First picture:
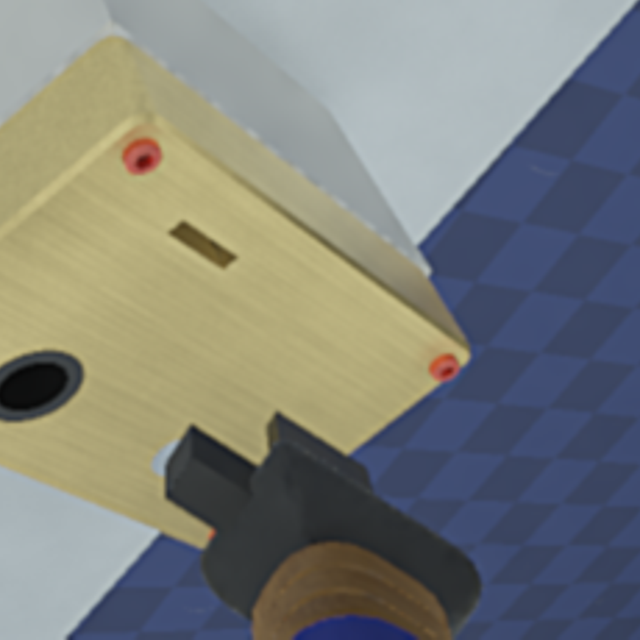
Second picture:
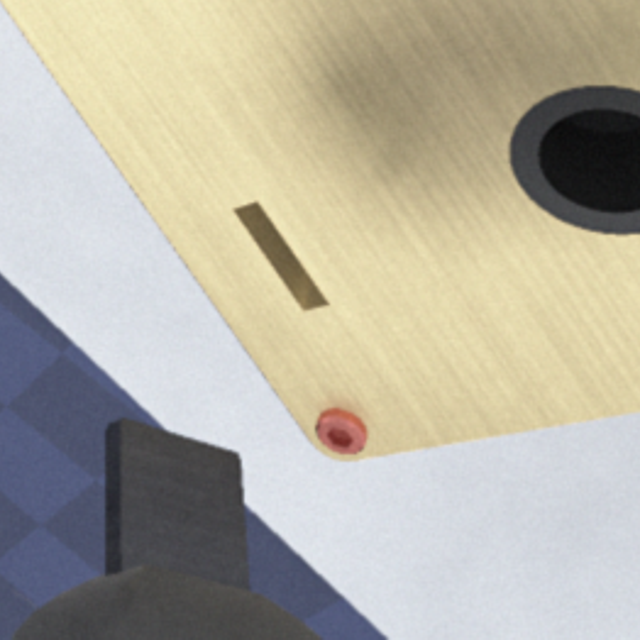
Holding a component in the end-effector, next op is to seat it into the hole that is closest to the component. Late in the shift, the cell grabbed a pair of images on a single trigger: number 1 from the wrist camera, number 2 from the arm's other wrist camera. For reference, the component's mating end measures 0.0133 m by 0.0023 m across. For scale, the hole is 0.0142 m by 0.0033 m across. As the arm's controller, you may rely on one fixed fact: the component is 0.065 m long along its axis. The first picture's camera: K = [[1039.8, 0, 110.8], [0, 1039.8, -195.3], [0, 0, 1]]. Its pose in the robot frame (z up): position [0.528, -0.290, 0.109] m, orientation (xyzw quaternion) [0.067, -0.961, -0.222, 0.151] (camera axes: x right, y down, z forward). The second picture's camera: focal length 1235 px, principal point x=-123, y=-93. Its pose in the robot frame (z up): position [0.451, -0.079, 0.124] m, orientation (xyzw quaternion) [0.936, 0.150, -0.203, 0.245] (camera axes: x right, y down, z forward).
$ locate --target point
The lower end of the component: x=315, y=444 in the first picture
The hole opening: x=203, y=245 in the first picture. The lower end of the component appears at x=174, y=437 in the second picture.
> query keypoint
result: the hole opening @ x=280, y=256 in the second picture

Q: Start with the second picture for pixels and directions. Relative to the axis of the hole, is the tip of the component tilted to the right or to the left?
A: left
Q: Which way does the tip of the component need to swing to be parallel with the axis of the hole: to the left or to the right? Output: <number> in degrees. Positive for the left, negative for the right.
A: -20
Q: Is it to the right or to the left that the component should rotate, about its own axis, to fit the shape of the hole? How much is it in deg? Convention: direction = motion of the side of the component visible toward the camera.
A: 16° right
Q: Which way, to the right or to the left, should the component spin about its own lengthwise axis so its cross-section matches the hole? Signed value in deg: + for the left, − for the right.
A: -16
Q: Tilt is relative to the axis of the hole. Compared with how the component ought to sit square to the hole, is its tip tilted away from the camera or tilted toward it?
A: Toward it
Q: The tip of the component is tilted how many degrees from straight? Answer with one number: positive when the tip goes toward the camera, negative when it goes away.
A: +23°
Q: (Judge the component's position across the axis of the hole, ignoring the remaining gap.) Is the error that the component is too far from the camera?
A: No
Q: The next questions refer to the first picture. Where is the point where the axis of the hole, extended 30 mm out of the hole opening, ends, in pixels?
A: x=286, y=445
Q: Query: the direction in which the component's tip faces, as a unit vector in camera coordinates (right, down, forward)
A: [0.07, -0.06, 1.00]
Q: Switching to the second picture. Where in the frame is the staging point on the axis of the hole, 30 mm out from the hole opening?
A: x=216, y=464
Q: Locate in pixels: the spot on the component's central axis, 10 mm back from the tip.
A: x=177, y=558
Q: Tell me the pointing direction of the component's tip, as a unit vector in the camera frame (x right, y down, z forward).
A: [0.12, -0.77, 0.63]
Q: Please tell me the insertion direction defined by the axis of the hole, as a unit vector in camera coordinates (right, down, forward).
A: [0.45, -0.40, 0.80]
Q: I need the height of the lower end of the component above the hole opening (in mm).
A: 30.1
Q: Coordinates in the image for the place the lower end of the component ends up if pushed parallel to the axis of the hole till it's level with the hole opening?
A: x=246, y=235
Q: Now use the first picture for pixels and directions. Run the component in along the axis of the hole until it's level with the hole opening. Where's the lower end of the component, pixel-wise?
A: x=228, y=246
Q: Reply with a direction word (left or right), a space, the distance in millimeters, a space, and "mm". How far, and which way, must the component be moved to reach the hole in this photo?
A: left 3.3 mm
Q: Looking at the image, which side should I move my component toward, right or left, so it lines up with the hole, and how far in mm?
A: Left, 3.3 mm
